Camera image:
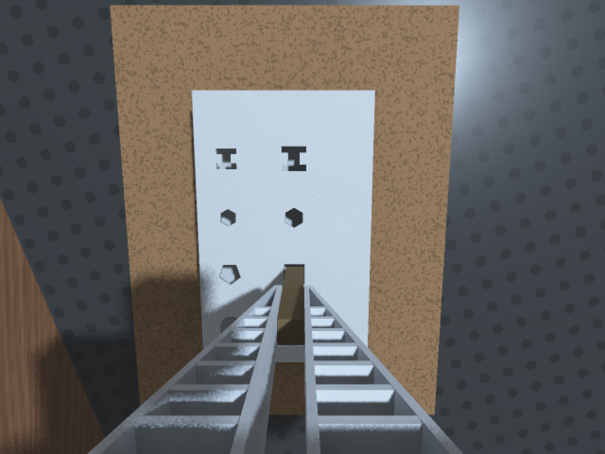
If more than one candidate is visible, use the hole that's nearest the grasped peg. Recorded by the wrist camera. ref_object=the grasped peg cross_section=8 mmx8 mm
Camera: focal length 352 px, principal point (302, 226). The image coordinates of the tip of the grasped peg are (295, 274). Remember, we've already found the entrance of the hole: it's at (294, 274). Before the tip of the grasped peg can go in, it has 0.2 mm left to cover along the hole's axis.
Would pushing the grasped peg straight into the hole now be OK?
Yes. It's lined up and straight, so push it straight in.
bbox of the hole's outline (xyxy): [284, 264, 304, 283]
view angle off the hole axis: 16°
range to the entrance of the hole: 16.3 cm
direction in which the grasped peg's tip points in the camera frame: [0.00, -0.15, 0.99]
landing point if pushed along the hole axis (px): (295, 274)
